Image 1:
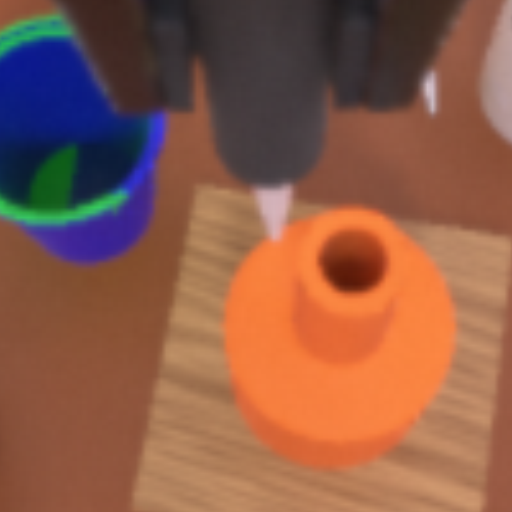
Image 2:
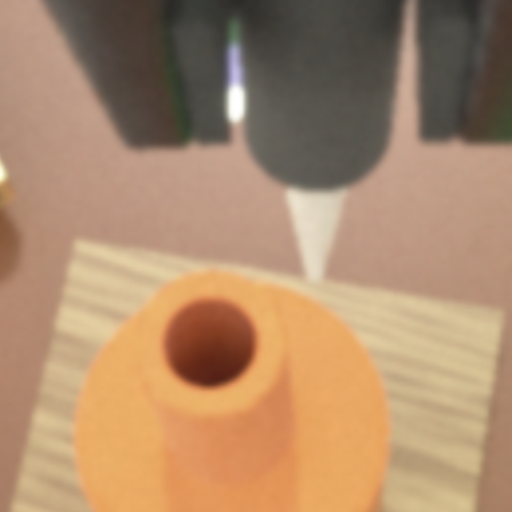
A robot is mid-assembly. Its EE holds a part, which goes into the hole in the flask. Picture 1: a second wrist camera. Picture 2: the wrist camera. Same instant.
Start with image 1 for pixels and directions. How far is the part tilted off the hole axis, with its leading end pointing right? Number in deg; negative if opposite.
1
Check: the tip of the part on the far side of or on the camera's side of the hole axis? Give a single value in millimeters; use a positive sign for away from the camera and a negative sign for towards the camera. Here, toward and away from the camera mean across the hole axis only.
-2.8
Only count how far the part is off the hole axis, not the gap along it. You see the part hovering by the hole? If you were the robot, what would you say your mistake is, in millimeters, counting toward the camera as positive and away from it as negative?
+2.8 mm
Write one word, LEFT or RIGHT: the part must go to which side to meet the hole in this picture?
RIGHT
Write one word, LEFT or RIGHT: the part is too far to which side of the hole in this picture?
LEFT
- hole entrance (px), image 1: (353, 260)
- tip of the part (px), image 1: (275, 236)
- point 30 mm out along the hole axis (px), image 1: (370, 186)
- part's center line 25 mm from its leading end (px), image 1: (271, 167)
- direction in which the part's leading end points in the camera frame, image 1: [0.00, 0.33, 0.94]
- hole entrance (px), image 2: (210, 342)
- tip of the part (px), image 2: (314, 275)
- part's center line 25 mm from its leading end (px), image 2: (316, 170)
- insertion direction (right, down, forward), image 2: [-0.02, 0.34, 0.94]
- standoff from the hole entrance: 16.4 mm
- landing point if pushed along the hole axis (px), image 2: (316, 327)
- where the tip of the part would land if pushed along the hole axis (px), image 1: (275, 272)
